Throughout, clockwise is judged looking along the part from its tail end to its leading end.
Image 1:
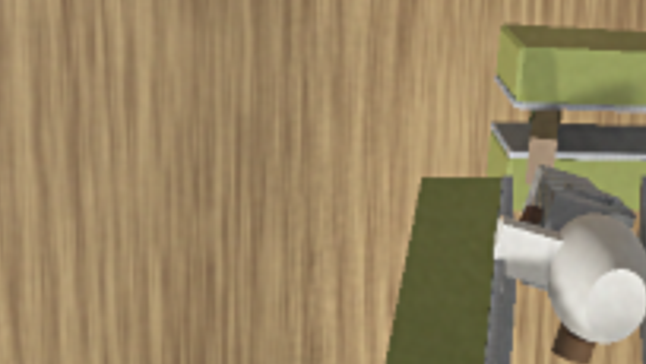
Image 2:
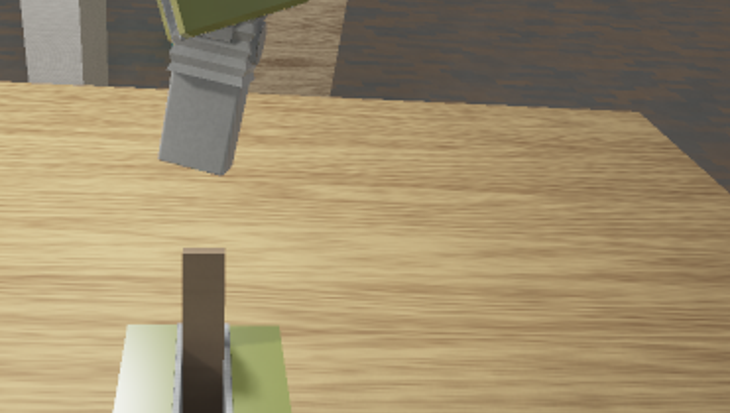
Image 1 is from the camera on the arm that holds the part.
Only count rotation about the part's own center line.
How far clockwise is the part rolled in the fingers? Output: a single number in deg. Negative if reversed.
+18.4
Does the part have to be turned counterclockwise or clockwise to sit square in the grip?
counterclockwise
